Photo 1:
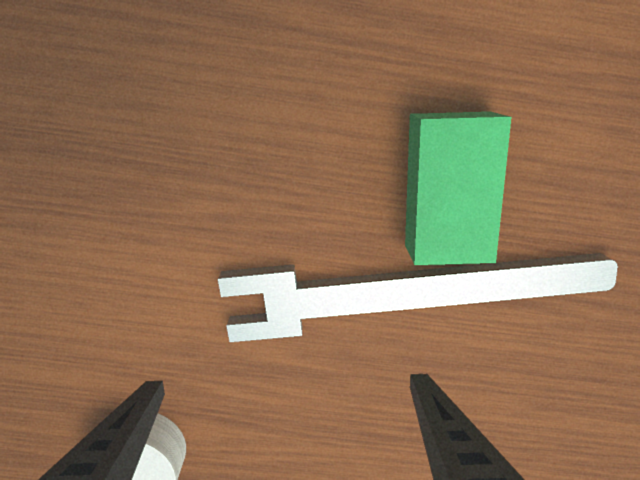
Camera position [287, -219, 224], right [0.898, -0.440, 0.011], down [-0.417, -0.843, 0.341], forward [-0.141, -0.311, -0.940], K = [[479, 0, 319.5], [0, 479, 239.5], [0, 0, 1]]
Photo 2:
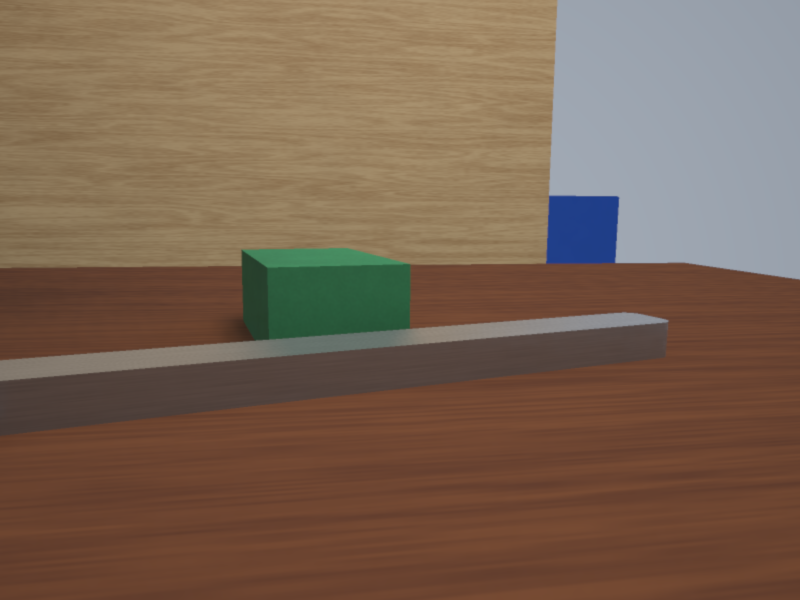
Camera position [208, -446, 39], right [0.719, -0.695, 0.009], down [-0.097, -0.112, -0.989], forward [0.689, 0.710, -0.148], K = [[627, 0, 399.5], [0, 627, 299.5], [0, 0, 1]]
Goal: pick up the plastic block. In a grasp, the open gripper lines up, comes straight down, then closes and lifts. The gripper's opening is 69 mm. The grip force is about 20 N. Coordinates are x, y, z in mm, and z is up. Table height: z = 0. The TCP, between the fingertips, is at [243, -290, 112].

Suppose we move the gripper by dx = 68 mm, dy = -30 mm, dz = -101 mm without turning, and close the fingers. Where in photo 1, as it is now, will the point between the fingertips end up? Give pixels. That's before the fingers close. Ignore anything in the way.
[452, 245]

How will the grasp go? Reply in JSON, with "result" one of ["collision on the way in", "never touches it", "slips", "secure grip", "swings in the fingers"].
{"result": "secure grip"}
